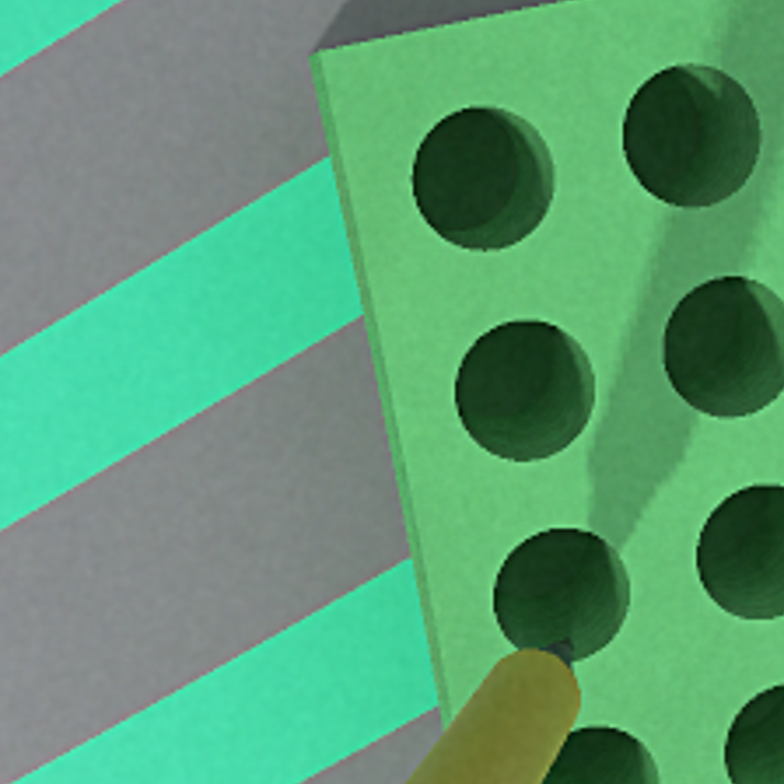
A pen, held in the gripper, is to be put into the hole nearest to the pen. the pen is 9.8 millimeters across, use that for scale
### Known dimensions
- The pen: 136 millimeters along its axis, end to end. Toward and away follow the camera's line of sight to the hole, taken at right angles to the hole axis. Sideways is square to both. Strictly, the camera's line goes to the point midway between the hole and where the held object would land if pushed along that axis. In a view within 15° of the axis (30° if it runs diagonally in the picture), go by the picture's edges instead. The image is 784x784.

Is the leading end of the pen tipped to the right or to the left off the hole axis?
right

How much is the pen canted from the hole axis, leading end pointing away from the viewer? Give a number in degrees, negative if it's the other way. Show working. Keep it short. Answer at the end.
Leading end at (567, 642)
30 mm back along its center line: (516, 721)
If it were straight, that would be at (614, 730)
The difference has a component of 51.2 px toward the viewer
At about 9.95 px/mm, that's 51.2 / 9.95 = 5.1 mm
Its tail end leans asin(5.1 / 30) = 10° that way, so its leading end points away from the viewer
Final answer: 10

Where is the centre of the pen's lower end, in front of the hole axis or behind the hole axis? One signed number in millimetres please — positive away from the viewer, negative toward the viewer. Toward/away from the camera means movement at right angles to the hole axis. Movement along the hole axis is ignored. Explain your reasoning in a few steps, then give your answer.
Leading end at (567, 642), hole at (562, 596)
Gap along the axis ≈ 5.5 mm
Pushed straight in, it lands at (559, 629)
Its miss has a component of 27.3 px away from the viewer
Scale that way ≈ 8.63 px/mm
Offset = 27.3 / 8.63 = 3.2 mm
Final answer: 3.2

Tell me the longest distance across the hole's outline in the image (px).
140 px

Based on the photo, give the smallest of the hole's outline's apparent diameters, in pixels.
132 px

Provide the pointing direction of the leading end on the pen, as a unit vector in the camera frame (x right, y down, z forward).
[0.42, -0.14, 0.90]

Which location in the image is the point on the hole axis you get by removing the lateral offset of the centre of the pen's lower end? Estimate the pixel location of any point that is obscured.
(569, 609)
